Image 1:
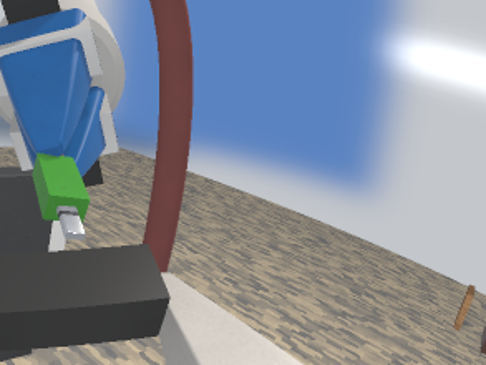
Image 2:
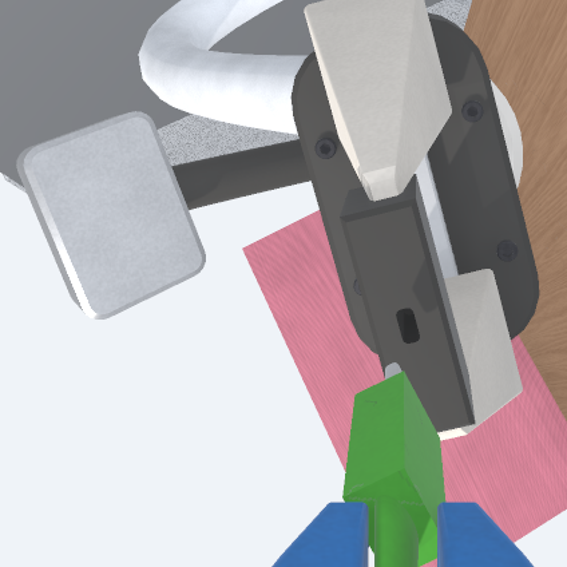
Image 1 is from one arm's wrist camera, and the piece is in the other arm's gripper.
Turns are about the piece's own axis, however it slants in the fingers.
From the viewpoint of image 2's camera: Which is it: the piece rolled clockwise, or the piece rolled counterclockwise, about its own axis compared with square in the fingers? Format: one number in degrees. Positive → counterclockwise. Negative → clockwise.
+27
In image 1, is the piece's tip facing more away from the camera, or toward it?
toward
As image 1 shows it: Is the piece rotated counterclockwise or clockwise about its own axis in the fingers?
clockwise
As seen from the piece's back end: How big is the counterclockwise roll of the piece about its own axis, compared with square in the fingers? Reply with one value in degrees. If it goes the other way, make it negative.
+27
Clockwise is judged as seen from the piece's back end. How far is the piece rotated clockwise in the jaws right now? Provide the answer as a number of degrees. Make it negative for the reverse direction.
-27
